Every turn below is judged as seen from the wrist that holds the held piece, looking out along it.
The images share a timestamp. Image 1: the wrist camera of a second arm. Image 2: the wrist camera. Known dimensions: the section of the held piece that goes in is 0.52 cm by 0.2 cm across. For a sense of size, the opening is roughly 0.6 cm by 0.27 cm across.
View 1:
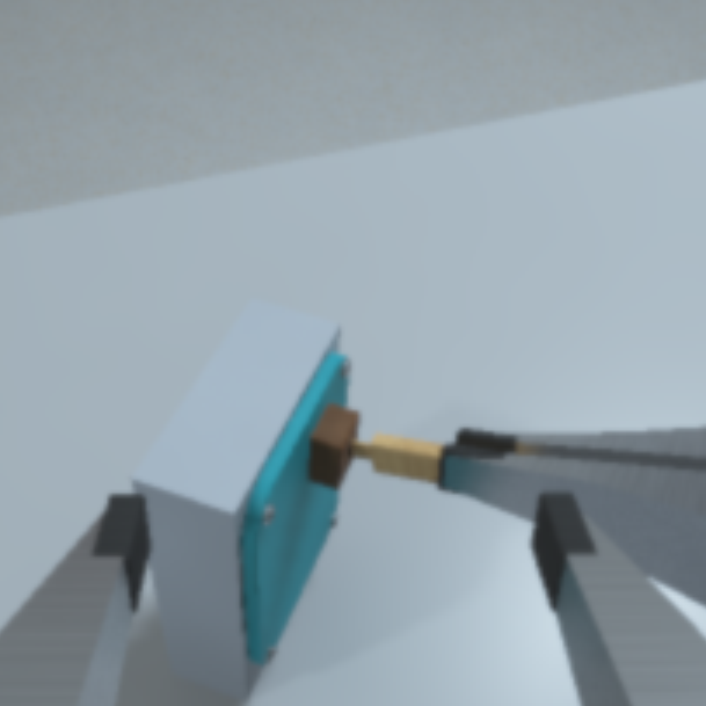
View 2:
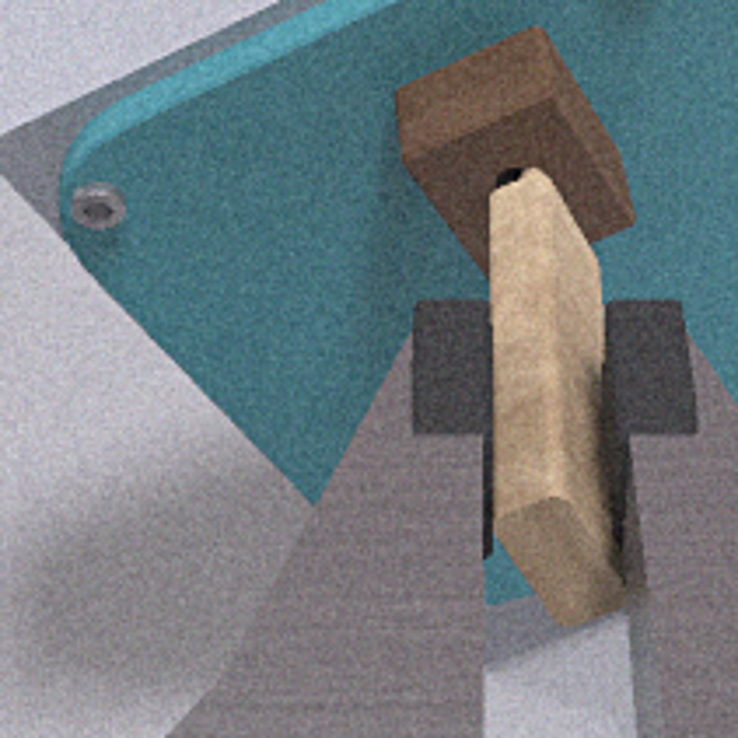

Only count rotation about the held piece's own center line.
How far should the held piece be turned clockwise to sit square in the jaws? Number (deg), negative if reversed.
27
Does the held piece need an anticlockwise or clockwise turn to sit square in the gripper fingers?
clockwise
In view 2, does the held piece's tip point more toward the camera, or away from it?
away
